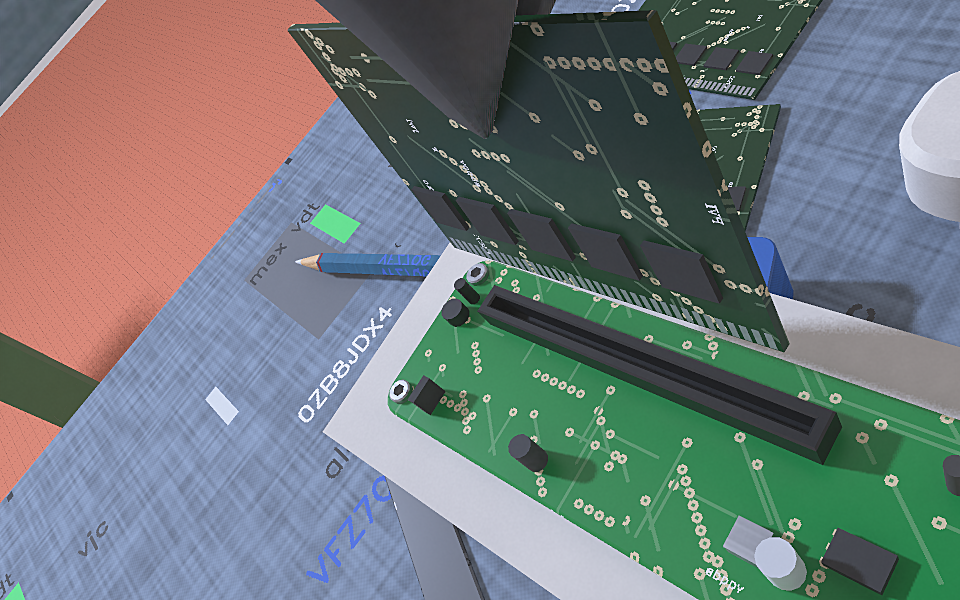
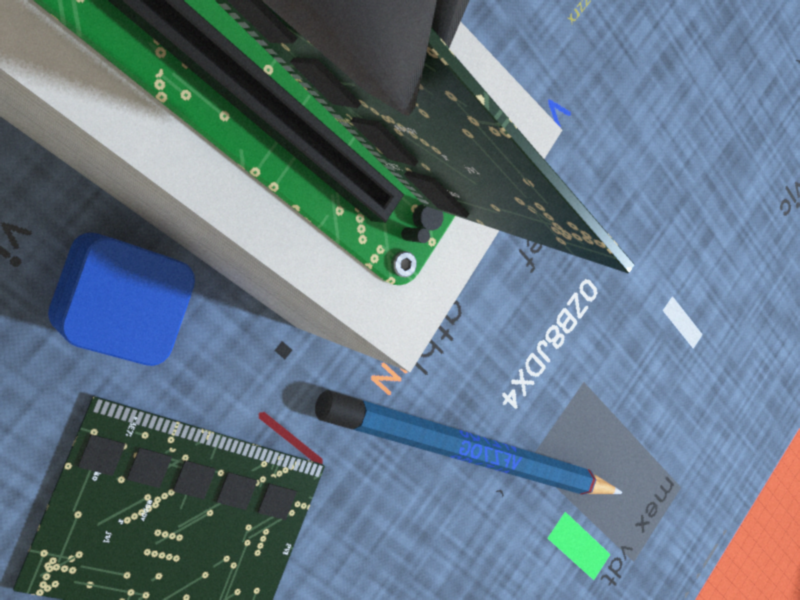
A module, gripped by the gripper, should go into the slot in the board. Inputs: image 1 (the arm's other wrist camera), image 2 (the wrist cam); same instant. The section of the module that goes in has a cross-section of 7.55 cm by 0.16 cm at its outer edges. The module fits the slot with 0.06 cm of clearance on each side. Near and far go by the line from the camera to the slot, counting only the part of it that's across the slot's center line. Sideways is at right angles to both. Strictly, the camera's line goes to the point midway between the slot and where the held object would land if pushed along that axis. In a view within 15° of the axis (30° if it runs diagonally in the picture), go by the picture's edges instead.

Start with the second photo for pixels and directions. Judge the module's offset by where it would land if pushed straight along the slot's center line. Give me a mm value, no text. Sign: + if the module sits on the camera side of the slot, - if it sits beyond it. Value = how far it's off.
2.3
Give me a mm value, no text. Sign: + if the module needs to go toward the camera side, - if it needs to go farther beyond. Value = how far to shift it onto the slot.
-2.3
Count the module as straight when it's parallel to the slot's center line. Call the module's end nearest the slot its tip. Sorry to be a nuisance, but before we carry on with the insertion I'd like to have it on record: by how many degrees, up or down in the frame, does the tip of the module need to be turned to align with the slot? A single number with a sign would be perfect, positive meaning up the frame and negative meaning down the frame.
-8°
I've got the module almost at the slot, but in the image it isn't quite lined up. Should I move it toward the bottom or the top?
bottom
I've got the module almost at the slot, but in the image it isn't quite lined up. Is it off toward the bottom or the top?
top
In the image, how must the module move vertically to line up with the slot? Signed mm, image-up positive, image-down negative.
-1.3 mm
